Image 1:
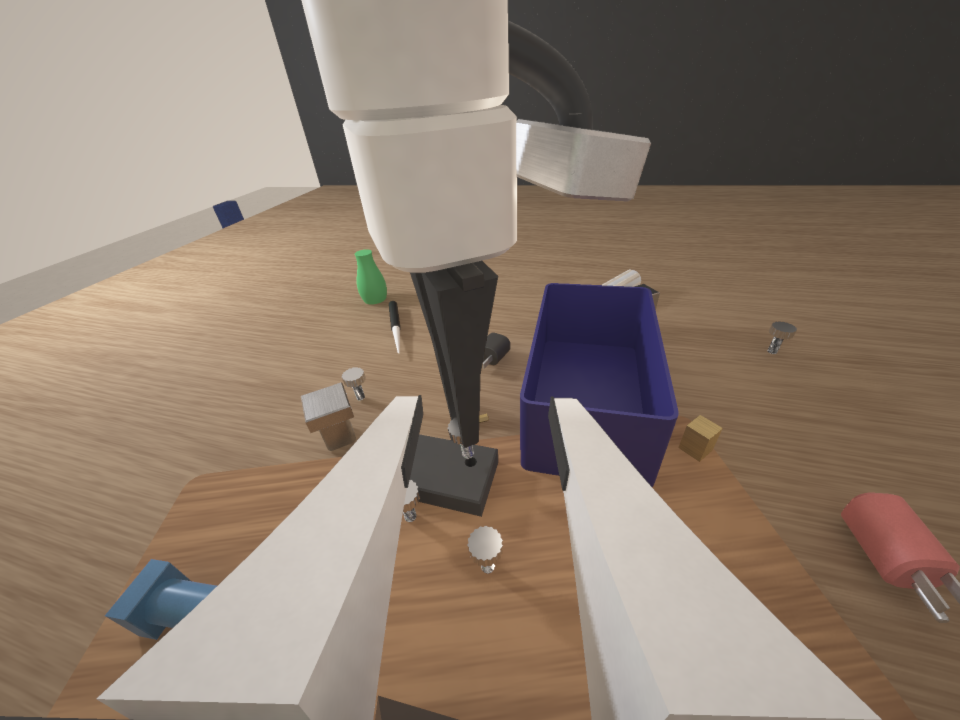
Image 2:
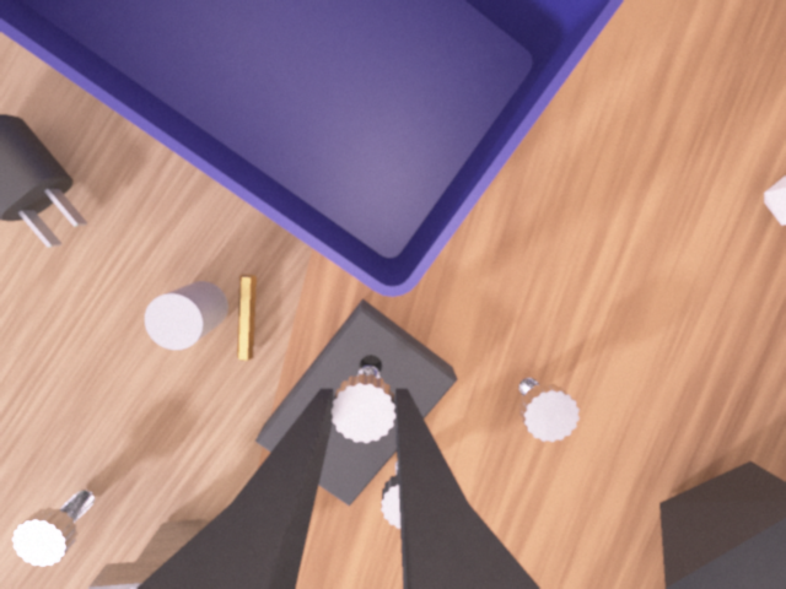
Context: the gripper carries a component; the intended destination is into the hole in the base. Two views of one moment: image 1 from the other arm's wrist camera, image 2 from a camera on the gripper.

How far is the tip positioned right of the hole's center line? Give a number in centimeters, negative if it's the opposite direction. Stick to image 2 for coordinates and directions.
-0.04
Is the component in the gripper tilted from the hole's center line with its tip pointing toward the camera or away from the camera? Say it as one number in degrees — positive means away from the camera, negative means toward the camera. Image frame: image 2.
-3
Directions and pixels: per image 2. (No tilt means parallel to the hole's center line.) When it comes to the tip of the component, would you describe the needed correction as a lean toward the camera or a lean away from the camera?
Away
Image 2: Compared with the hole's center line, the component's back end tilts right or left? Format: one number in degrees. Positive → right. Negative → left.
-1
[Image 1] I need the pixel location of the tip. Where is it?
(468, 454)
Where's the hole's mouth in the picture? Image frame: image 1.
(470, 461)
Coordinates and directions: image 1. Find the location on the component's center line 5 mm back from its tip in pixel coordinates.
(467, 449)
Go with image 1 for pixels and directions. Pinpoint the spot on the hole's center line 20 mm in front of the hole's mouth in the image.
(468, 443)
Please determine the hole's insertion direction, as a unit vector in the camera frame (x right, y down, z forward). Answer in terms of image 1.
[0.07, 0.79, 0.60]
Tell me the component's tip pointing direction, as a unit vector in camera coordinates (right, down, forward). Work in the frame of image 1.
[0.12, 0.79, 0.60]
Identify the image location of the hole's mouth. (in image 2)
(370, 365)
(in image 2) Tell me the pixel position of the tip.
(368, 375)
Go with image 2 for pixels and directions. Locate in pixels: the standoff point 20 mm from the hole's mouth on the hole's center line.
(369, 385)
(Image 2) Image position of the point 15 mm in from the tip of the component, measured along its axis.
(366, 394)
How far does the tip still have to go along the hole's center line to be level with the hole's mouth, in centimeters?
0.82 cm
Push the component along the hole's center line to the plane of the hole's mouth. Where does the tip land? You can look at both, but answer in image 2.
(369, 368)
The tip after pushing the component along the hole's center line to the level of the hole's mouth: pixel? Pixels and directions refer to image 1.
(469, 461)
